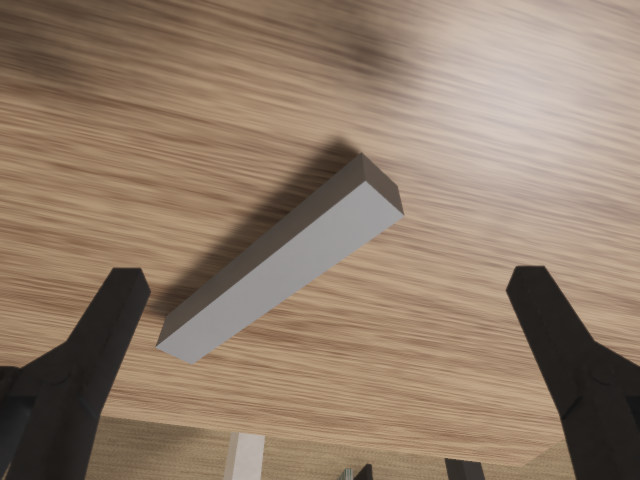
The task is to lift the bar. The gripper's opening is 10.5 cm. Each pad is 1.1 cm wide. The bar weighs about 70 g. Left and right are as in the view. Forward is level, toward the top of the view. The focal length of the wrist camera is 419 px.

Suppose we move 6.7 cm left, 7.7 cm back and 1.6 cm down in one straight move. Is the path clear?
Yes

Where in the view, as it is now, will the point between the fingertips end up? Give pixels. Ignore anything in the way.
(173, 371)
